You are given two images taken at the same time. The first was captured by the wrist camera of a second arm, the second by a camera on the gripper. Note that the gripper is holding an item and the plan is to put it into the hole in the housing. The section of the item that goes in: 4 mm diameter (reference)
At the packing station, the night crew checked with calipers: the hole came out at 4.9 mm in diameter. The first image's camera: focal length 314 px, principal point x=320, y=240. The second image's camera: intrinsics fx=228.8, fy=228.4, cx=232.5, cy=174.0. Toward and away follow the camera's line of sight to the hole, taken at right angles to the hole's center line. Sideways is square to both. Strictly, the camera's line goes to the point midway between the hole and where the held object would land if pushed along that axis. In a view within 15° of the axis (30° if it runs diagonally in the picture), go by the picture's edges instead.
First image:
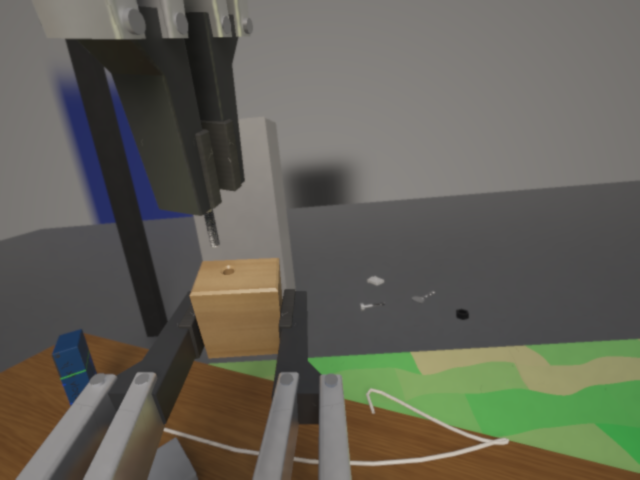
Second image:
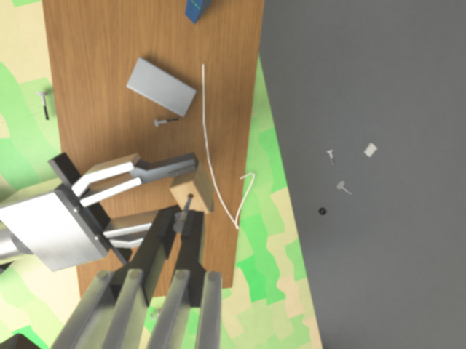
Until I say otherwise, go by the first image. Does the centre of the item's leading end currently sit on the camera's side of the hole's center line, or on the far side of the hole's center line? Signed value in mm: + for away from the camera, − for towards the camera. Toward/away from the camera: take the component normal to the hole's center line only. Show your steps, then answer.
The first image: tip at x=215, y=244, hole at x=228, y=270
The second image: tip at x=189, y=199, hole at x=190, y=196
Let g be the gap along the axis, d the offset away from the first image's camera, and s the offset to the right in the first image
s ≈ -3.1 mm
In the first image it looks 11.5 mm out along the axis: 0.79 g + 0.61 d + 0.01 s = 11.5
In the second image it looks 2.9 mm out along the axis: 0.58 g - 0.68 d + 0.45 s = 2.9
Solving: g = 11.7 mm, d = 3.7 mm
=> 3.7
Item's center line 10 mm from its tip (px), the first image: x=210, y=224
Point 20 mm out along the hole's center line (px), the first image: x=220, y=231
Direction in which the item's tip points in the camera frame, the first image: [-0.01, 0.82, 0.57]
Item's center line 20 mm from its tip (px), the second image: x=183, y=216
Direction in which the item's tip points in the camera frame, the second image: [0.02, -0.48, 0.87]
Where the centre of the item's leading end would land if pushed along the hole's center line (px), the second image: x=191, y=191
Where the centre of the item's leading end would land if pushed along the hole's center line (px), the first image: x=220, y=266

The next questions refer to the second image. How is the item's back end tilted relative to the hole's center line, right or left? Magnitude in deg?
0°
